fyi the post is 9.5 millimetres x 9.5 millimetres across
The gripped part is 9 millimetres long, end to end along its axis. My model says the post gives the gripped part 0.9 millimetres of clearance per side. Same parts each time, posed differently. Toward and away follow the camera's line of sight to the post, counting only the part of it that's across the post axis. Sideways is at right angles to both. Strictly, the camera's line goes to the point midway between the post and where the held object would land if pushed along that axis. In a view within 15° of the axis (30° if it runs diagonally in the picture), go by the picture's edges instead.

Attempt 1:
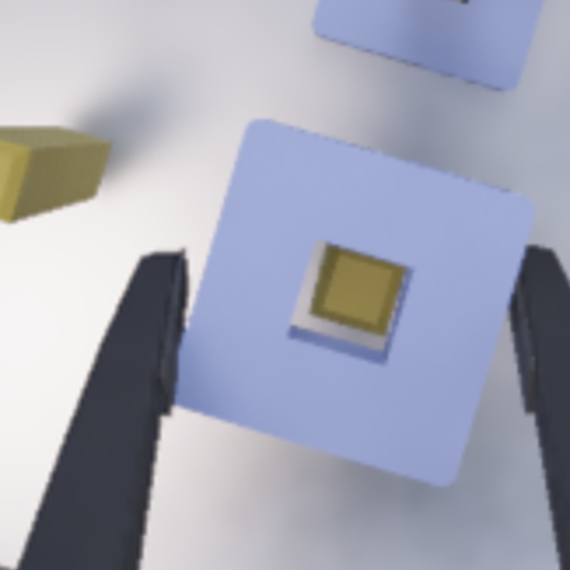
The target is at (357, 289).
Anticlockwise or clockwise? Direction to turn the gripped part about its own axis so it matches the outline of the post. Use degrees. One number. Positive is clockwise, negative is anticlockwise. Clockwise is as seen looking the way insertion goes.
0
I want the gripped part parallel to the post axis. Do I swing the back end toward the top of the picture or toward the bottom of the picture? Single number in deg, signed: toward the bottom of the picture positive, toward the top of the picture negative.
0
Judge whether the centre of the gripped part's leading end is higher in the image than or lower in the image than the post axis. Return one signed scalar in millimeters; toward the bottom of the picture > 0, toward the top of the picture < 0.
0.0
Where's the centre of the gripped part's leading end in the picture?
(350, 291)

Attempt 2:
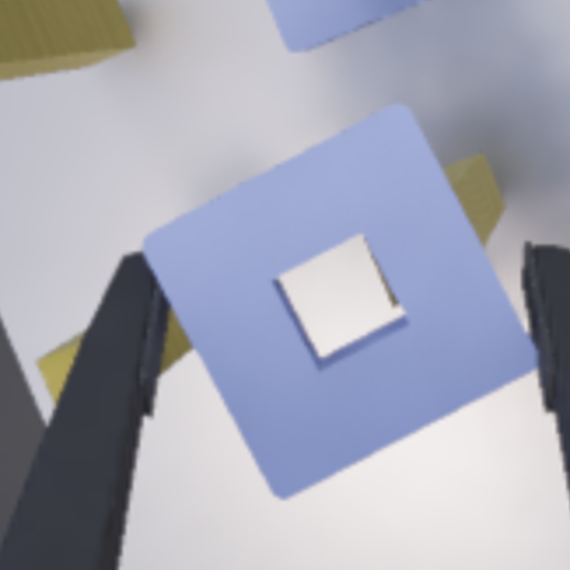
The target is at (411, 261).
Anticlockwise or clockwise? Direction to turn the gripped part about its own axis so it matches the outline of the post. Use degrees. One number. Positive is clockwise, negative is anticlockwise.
+5
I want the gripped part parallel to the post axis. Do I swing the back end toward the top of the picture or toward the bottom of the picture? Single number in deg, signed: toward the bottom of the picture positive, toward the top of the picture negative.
+6
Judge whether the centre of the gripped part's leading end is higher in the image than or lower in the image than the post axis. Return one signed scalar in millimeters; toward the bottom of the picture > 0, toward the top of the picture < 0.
+3.2
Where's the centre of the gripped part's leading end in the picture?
(341, 291)

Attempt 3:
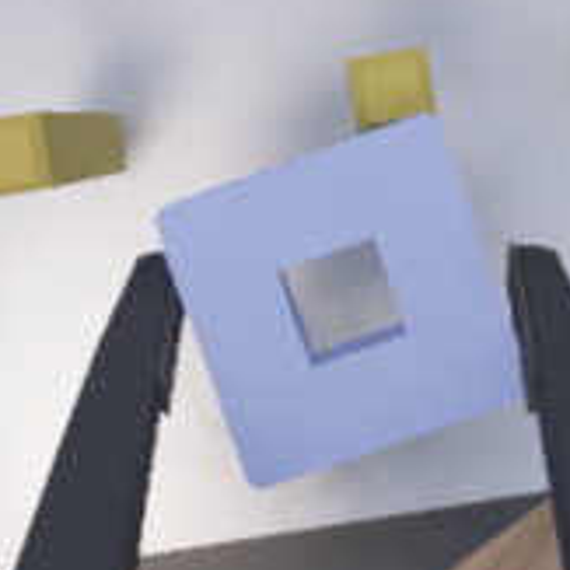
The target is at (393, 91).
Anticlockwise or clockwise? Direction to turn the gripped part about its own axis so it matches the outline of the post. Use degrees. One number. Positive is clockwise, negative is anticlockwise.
+10
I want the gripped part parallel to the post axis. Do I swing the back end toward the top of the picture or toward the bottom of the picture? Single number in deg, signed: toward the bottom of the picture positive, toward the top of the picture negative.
0
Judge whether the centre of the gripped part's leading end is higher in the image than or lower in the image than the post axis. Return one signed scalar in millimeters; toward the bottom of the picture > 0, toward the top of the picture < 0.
+23.4
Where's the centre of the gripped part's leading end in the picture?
(343, 291)

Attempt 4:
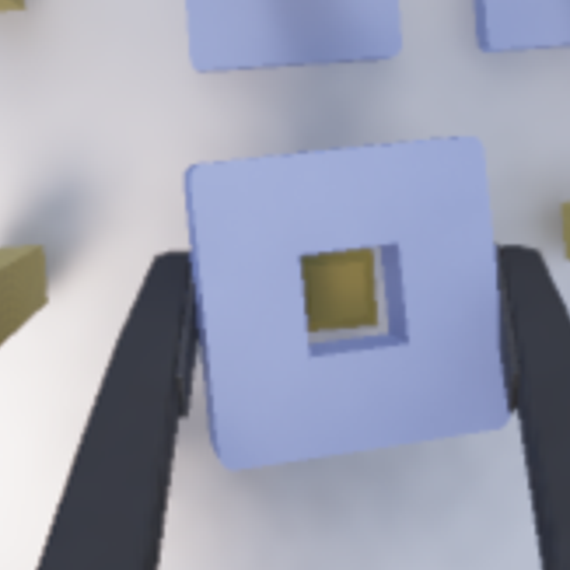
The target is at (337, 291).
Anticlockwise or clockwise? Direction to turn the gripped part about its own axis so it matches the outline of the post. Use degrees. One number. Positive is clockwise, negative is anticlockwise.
+2
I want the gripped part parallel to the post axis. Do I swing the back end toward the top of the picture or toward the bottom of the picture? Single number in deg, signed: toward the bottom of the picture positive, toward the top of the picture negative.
+1
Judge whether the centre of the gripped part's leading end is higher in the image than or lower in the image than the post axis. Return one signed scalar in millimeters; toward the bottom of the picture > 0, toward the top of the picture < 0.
-0.5
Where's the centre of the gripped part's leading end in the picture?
(337, 291)

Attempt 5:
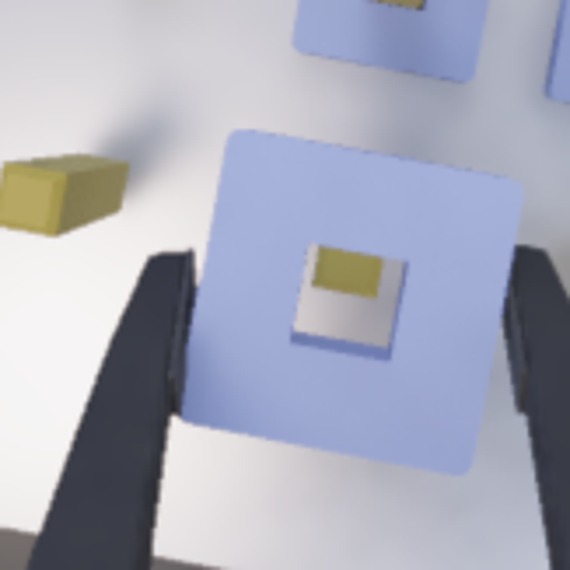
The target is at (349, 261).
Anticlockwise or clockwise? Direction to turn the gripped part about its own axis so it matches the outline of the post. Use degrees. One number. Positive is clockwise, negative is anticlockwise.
0
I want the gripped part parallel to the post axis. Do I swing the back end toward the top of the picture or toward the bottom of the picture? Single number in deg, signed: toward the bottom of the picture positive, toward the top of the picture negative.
0
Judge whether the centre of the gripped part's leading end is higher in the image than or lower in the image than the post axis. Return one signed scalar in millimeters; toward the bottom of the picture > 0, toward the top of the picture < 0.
0.0
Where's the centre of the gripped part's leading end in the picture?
(349, 291)

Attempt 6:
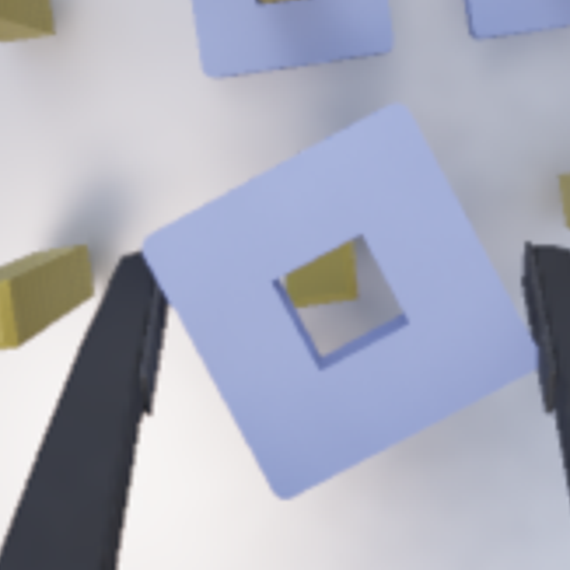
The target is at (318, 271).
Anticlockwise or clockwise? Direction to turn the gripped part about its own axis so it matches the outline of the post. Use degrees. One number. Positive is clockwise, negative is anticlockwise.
+20
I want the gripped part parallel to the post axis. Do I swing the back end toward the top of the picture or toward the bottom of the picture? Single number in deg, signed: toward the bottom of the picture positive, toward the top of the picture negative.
0
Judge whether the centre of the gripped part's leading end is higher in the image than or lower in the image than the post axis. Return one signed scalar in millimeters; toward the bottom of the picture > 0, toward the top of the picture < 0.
-0.2
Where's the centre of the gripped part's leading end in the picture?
(341, 291)

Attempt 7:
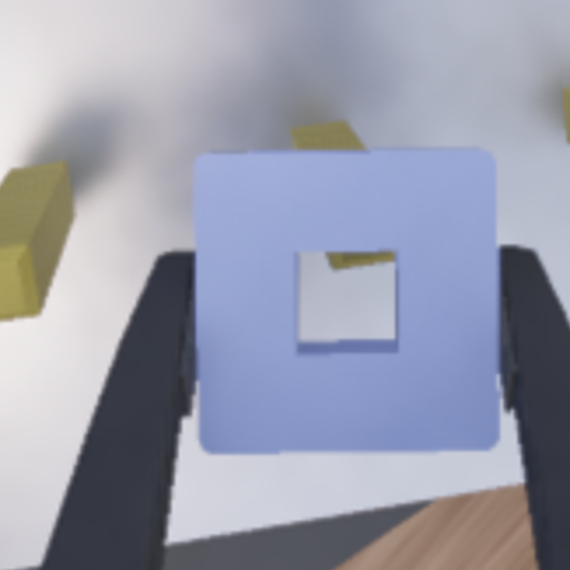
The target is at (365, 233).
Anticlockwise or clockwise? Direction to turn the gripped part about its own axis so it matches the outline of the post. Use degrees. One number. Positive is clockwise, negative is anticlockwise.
-7
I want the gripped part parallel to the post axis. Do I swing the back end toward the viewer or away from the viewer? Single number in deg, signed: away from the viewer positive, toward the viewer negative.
+12
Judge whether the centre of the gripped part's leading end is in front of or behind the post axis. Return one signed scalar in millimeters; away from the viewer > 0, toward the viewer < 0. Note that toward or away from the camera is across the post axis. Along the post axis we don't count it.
+1.3
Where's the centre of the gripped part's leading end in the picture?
(347, 291)

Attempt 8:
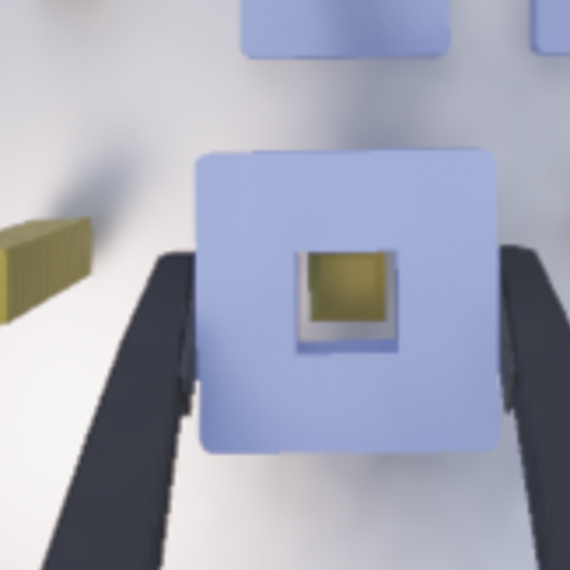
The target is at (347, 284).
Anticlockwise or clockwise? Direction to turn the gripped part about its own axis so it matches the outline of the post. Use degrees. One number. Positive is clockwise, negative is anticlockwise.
0
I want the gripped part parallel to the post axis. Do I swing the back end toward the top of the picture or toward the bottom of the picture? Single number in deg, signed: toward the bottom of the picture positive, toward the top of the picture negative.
0
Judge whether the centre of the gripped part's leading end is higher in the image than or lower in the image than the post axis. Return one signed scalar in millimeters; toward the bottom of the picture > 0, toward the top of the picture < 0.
0.0
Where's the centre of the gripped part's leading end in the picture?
(347, 291)
